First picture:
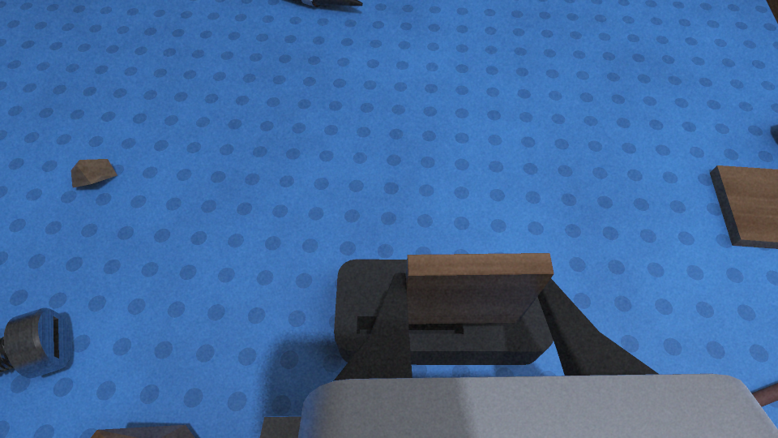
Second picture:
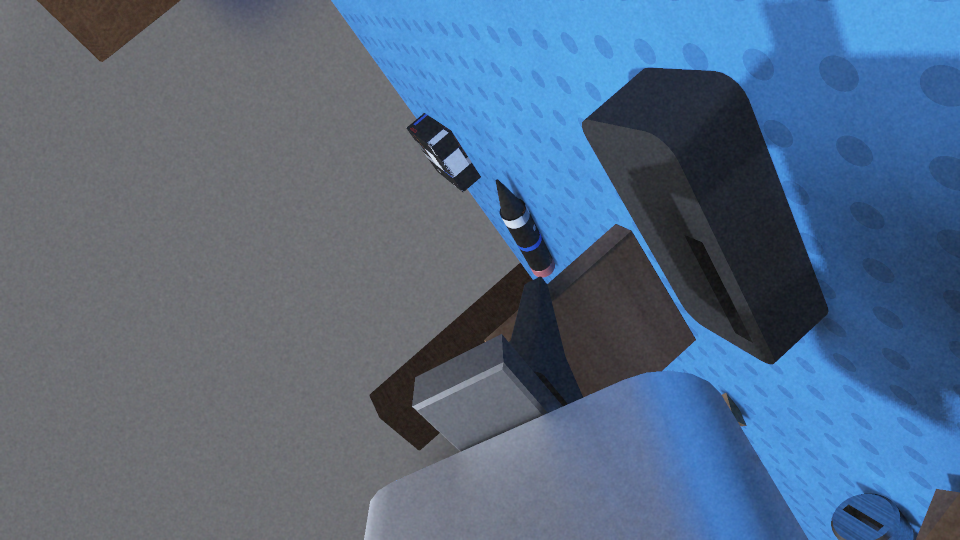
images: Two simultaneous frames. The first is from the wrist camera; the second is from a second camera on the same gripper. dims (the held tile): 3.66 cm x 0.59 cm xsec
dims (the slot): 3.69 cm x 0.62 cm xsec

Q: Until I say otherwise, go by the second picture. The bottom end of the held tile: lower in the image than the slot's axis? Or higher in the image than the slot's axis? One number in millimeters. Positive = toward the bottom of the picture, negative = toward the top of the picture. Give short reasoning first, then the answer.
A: Leading end at [658, 284], slot at [720, 291]
Gap along the axis ≈ 12.9 mm
Pushed straight in, it lands at [699, 247]
Its miss has a component of 46.8 px toward the top of the picture
Scale that way ≈ 4.33 px/mm
Offset = 46.8 / 4.33 = 10.8 mm
So: -10.8
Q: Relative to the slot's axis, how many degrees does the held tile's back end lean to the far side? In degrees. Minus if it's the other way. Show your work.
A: If it were straight, the held tile would be seen about 74° from end-on
It's seen about 74° from end-on
Its back end leans 74 - 74 = 0°
So: 0
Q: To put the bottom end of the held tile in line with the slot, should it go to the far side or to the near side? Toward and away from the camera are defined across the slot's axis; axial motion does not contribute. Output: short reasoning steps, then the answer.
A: The second picture: leading end at [658, 284], slot at [720, 291]
The first picture: leading end at [460, 314], slot at [410, 325]
Let g be the gap along the axis, d the offset away from the second picture's camera, and s the offset downward in the second picture
s ≈ -10.8 mm
In the second picture it looks 8.3 mm out along the axis: 0.94 g + 0.33 d + 0.01 s = 8.3
In the first picture it looks 15.8 mm across the axis (right is positive): -0.79 d - 0.62 s = 15.8
Solving: g = 13.0 mm, d = -11.5 mm
So: far side
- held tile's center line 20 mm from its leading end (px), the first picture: [469, 291]
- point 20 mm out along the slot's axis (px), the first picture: [412, 304]
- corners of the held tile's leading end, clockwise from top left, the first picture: [403, 306], [515, 305], [518, 322], [404, 324]
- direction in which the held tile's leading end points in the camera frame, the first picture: [0.00, 0.50, 0.87]
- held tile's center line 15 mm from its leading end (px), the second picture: [610, 327]
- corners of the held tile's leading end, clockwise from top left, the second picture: [616, 223], [631, 230], [696, 339], [680, 329]
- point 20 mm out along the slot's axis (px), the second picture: [660, 345]
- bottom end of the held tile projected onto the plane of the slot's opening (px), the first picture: [455, 327]
